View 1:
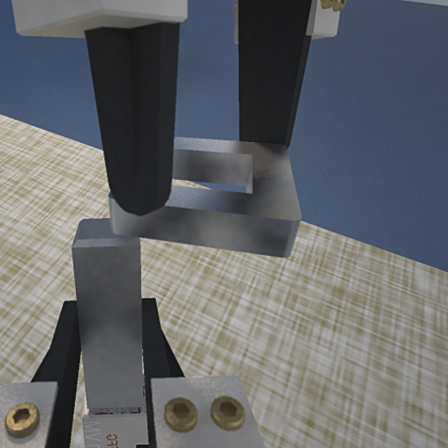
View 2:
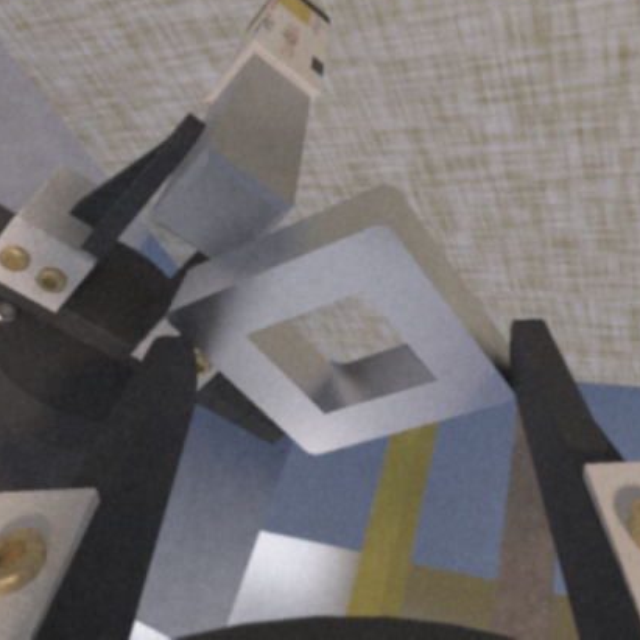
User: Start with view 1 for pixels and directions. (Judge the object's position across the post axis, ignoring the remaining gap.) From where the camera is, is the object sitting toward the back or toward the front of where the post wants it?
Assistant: back

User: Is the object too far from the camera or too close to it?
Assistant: Too far from the camera, by 4.6 mm.

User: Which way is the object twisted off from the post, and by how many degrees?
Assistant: Clockwise, 17.0°

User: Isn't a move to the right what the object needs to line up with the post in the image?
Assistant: No

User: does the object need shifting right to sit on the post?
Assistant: no

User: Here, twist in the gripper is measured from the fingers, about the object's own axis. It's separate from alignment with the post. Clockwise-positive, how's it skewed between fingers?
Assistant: -29.7°

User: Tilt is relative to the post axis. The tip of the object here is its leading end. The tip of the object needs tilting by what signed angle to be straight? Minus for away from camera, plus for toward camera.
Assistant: +12.0°

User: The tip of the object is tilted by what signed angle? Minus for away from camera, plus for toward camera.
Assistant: -12.0°

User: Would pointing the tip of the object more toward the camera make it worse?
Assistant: No
